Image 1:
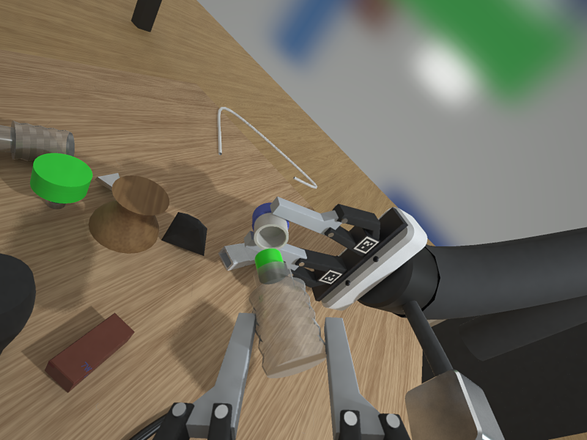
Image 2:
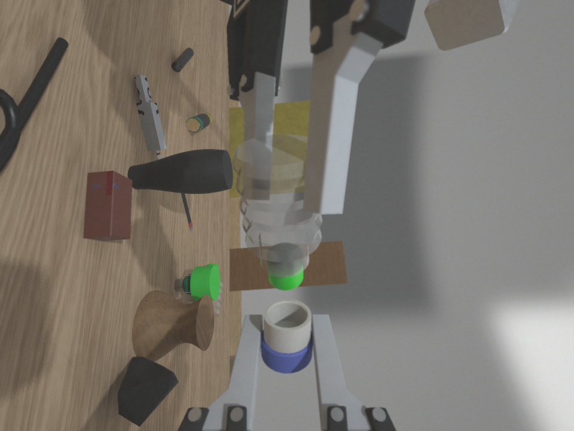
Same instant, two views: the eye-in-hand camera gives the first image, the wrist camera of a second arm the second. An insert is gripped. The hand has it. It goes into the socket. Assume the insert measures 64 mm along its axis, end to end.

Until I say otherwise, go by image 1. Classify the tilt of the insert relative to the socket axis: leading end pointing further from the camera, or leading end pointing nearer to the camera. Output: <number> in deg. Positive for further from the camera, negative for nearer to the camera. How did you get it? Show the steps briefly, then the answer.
If it were straight, the insert would be seen about 44° from end-on
It's seen about 56° from end-on
Its rear end leans 56 - 44 = 12° further from the camera, so its leading end points nearer to the camera
Answer: -12
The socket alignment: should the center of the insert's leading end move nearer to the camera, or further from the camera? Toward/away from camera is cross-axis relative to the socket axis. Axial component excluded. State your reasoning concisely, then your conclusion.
Image 1: leading end at [267, 256], socket at [271, 237]
Image 2: leading end at [286, 277], socket at [287, 313]
Let g be the gap along the axis, d the offset away from image 1's camera, and s the offset to the right in image 1
s ≈ -3.0 mm
In image 1 it looks 11.0 mm out along the axis: 0.64 g + 0.76 d + 0.01 s = 11.0
In image 2 it looks 16.0 mm out along the axis: 0.79 g - 0.36 d - 0.5 s = 16.0
Solving: g = 18.0 mm, d = -0.7 mm
Answer: further
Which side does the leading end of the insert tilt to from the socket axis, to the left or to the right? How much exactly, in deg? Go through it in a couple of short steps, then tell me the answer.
Leading end at [267, 256]
50 mm back along its center line: [289, 336]
If it were straight, that would be at [270, 330]
The difference has a component of 19.4 px to the right
At about 2.06 px/mm, that's 19.4 / 2.06 = 9.4 mm
Its rear end leans asin(9.4 / 50) = 11° that way, so its leading end points to the left
Answer: 11° left
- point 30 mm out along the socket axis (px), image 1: [273, 271]
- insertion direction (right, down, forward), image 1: [-0.10, -0.59, 0.80]
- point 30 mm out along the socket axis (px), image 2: [288, 258]
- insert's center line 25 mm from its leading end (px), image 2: [283, 236]
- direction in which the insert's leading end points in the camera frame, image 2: [0.04, 0.83, 0.56]
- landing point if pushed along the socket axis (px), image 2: [285, 309]
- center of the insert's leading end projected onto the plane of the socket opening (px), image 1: [266, 237]
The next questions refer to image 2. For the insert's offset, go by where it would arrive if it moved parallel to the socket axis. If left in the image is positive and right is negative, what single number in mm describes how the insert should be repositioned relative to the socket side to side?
-1.1 mm
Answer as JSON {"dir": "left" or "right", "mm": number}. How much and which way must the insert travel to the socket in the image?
{"dir": "right", "mm": 1.1}
